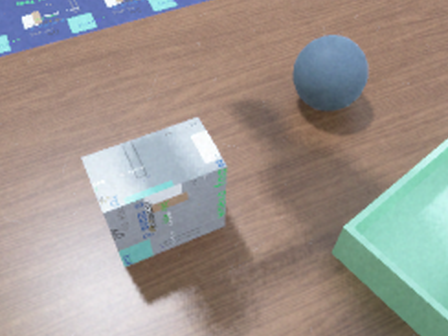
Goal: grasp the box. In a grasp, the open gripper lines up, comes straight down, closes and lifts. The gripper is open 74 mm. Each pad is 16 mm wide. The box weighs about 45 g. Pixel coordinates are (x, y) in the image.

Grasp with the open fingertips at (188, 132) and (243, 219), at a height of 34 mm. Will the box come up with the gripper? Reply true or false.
true
